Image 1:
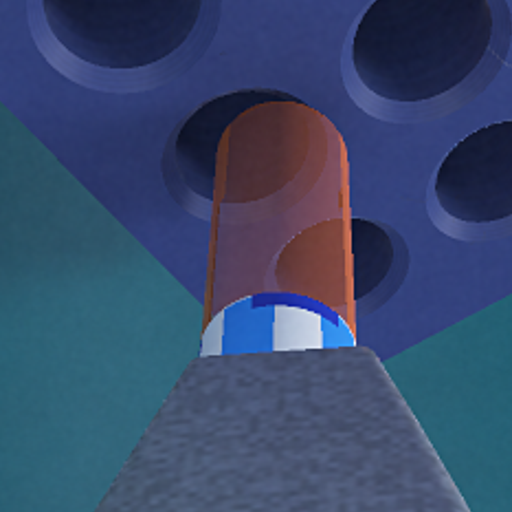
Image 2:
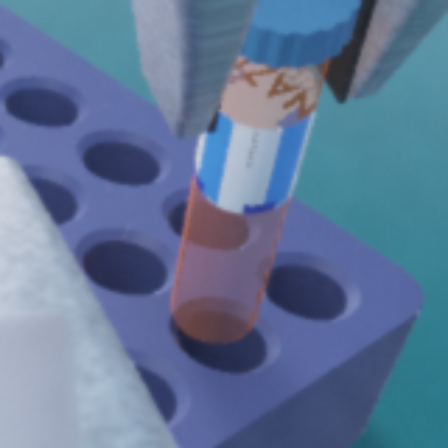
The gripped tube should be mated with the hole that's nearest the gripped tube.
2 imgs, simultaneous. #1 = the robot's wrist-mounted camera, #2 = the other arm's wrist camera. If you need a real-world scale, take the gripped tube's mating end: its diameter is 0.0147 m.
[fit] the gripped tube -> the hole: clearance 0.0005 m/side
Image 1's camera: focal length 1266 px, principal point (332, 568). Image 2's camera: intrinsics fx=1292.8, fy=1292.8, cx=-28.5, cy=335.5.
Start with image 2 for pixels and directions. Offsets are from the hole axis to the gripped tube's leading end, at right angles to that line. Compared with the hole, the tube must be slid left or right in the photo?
Right
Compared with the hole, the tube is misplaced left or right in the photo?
Left
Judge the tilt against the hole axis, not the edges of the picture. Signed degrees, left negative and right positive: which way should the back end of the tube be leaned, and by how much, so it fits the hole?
+3°
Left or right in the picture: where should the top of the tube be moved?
Right
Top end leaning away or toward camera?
toward
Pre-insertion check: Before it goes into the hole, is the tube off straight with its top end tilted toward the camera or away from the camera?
Its top end is tilted 16° toward the camera.
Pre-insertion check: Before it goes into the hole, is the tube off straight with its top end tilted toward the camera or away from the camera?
Its top end is tilted 16° toward the camera.
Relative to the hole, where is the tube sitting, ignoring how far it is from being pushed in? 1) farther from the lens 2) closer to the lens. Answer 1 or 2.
1
